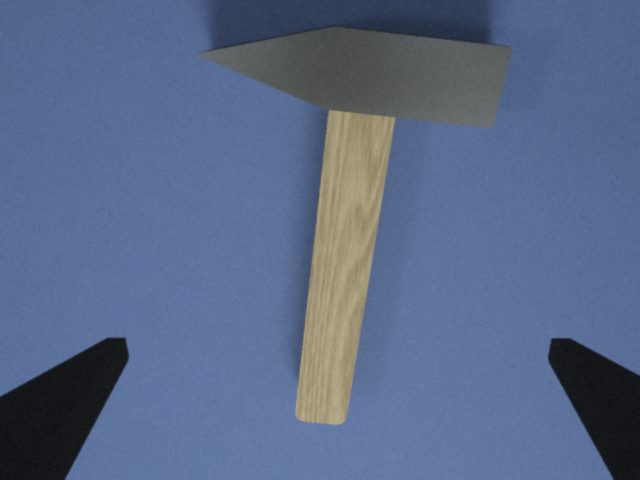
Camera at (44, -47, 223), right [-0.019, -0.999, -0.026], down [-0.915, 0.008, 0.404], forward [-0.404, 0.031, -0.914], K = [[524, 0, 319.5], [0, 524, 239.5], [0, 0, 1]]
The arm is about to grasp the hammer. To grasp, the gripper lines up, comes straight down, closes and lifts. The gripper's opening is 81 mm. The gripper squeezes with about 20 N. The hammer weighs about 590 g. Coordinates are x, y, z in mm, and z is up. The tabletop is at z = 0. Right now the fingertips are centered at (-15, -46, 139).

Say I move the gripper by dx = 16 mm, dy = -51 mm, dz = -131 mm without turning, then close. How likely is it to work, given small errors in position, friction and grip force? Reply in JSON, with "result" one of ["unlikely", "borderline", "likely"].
{"result": "unlikely"}

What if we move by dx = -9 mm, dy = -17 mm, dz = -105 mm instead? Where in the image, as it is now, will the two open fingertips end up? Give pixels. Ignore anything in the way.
(273, 205) and (487, 204)

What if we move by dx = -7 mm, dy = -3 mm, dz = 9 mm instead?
(130, 406) and (577, 409)

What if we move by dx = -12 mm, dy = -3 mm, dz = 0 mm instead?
(152, 396) and (555, 398)

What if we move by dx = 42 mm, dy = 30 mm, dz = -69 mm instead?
(86, 80) and (372, 76)

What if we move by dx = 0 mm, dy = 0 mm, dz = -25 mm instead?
(165, 285) and (509, 284)

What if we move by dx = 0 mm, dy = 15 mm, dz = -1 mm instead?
(51, 345) and (467, 345)

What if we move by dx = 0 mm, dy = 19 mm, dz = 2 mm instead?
(22, 354) and (449, 355)
